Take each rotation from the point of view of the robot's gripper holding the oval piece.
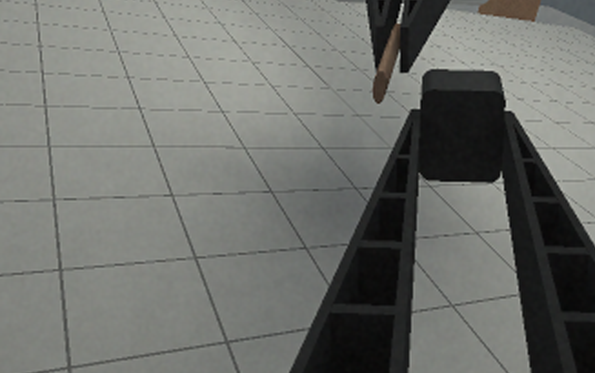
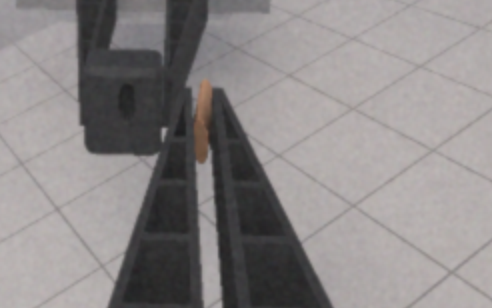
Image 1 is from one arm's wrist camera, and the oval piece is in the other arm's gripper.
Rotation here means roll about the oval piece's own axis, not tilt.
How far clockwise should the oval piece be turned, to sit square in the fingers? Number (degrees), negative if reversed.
6
